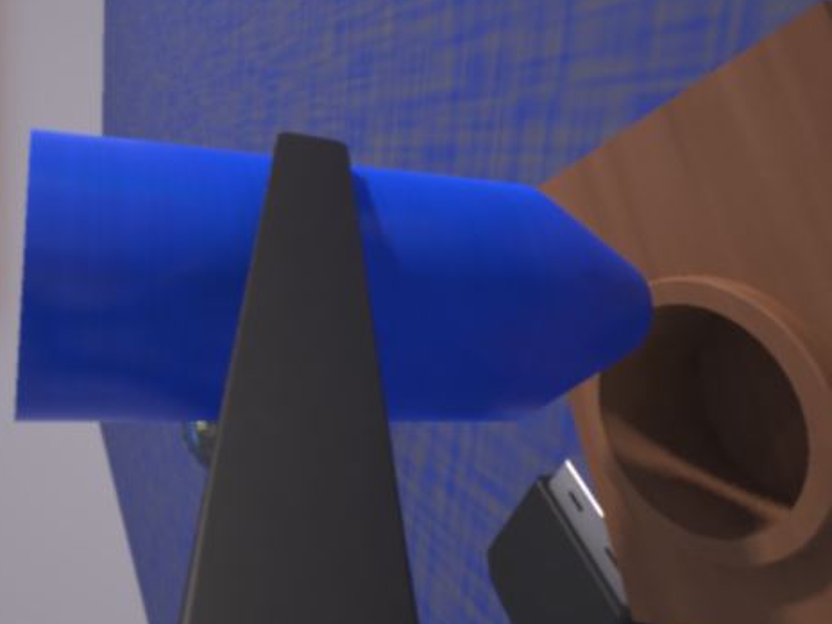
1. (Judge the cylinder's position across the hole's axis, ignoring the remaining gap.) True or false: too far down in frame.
False
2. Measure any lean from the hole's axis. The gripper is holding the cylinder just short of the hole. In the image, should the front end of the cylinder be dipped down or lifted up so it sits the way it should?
up
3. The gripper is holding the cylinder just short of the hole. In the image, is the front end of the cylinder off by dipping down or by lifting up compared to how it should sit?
down
